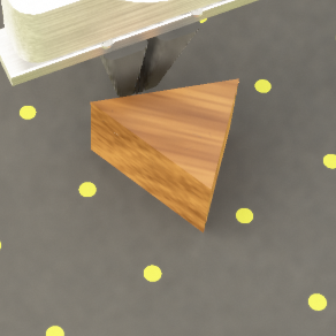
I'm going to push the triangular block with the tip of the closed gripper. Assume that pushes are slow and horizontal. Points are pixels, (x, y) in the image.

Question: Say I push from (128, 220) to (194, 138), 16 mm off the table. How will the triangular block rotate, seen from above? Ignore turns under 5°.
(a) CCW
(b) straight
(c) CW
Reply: a
